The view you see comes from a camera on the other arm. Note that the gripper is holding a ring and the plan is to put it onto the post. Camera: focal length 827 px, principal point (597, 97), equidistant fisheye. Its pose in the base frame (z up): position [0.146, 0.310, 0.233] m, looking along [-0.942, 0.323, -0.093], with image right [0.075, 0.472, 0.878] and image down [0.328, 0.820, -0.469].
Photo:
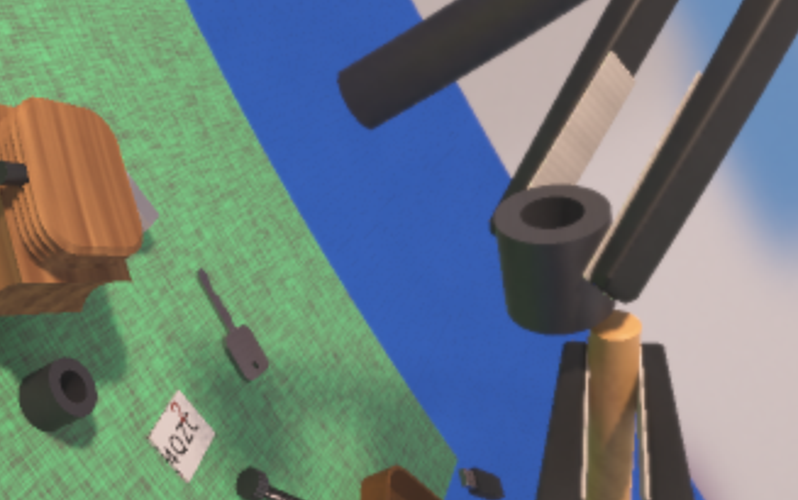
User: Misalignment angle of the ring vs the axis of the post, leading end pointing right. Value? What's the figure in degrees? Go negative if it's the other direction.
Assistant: +5
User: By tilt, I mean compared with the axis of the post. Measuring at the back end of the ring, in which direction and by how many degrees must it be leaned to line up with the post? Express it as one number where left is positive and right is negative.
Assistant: -5°
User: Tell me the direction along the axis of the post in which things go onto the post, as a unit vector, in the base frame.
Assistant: [0.00, 0.87, -0.49]
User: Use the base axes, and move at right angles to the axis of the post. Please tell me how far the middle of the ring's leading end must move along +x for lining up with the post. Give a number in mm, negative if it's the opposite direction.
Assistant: +5
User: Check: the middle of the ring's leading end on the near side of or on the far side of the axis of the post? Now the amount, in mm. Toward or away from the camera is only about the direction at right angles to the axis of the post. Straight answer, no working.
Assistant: far side, 4 mm
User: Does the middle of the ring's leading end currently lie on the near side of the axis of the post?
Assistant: no
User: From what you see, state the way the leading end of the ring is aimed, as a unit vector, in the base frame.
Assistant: [-0.05, 0.91, -0.42]
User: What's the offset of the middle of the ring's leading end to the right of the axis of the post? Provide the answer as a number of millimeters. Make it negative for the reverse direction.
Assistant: -10
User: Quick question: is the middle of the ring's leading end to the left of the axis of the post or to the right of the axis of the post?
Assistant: left
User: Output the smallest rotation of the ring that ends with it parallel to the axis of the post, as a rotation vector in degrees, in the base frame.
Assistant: [-5, -1, -2]
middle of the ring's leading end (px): (561, 302)
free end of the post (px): (615, 322)
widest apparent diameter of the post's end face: 45 px
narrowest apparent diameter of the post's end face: 25 px
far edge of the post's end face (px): (615, 309)
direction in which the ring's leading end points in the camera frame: [0.06, 0.92, 0.38]
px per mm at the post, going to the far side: 3.1
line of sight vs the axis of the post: 55°
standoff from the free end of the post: 1 mm
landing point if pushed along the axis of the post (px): (561, 308)
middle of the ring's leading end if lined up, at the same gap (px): (615, 316)
